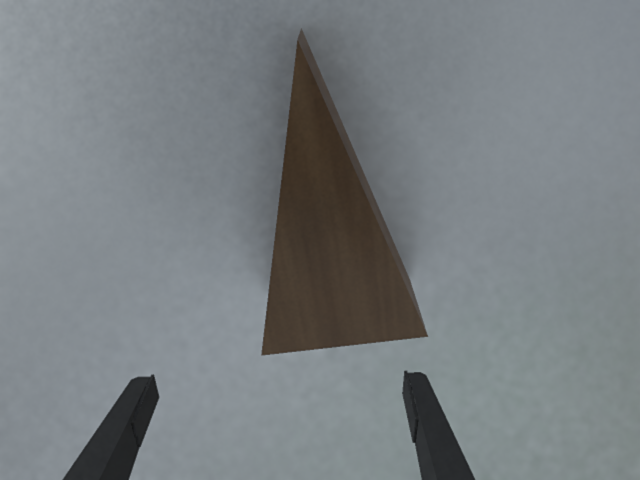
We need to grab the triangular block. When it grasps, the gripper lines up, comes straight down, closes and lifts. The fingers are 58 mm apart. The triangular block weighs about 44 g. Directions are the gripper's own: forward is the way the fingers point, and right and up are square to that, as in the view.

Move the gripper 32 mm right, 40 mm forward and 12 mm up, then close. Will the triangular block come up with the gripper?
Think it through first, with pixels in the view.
Open fingertips: (296, 253) and (490, 250)
Their height above the table: 23 mm
Way in: a finger hits the triangular block at (293, 280).
Answer: No

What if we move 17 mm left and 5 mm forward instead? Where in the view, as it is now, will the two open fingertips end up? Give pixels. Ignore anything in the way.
(94, 373) and (331, 369)

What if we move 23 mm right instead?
(253, 384) and (499, 380)

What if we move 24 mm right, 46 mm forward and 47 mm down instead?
(280, 385) and (438, 382)
